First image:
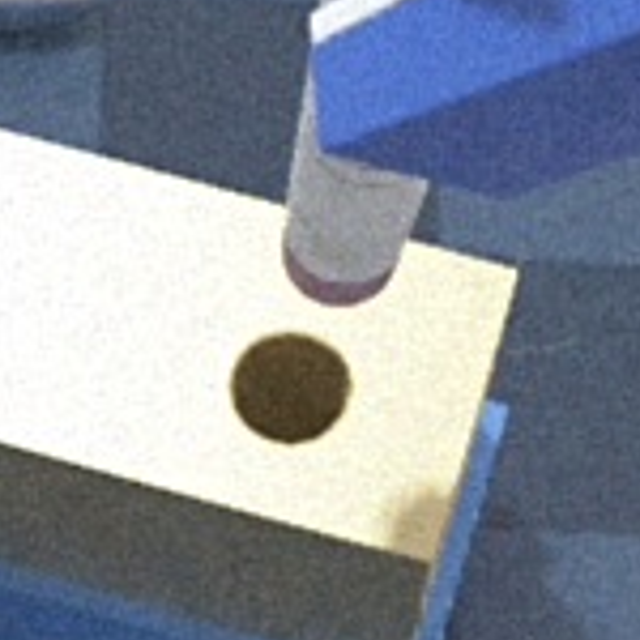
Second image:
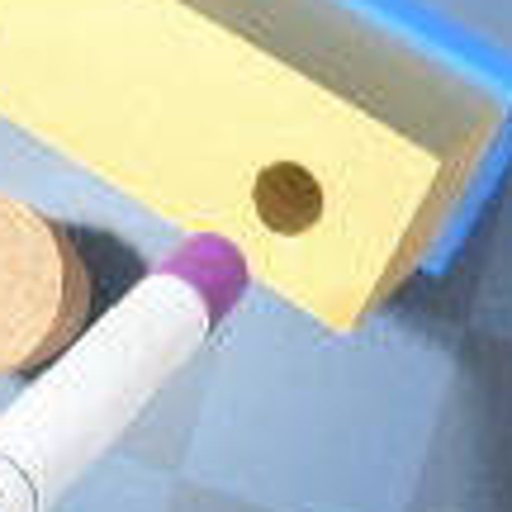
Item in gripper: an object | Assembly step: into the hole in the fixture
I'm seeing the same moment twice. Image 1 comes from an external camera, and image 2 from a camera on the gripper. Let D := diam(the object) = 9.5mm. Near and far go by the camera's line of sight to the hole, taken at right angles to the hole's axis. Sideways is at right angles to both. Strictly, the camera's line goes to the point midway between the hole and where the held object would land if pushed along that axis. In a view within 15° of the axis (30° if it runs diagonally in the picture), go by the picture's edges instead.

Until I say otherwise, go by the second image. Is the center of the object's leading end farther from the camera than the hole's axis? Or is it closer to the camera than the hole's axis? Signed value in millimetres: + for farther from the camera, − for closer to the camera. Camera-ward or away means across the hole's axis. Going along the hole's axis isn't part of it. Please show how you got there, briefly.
The second image: leading end at (215, 265), hole at (286, 200)
The first image: leading end at (339, 252), hole at (290, 386)
Let g be the gap along the axis, d the offset away from the second image's camera, and s the offset downward in the second image
s ≈ 1.9 mm
In the second image it looks 11.0 mm out along the axis: 0.4 g + 0.92 d - 0.01 s = 11.0
In the first image it looks 10.9 mm out along the axis: 0.31 g - 0.74 d - 0.59 s = 10.9
Solving: g = 33.1 mm, d = -2.4 mm
So: -2.4
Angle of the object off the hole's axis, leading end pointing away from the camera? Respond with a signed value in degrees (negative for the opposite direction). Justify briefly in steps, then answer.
Leading end at (215, 265)
30 mm back along its center line: (97, 388)
If it were straight, that would be at (102, 341)
The difference has a component of 30.8 px farther from the camera
At about 8.41 px/mm, that's 30.8 / 8.41 = 3.7 mm
Its tail end leans asin(3.7 / 30) = 7° that way, so its leading end points closer to the camera
So: -7
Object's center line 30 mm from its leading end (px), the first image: (358, 178)
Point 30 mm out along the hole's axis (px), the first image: (299, 271)
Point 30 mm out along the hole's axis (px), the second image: (200, 255)
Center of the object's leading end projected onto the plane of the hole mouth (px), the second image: (307, 202)
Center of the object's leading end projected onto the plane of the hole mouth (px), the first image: (325, 381)
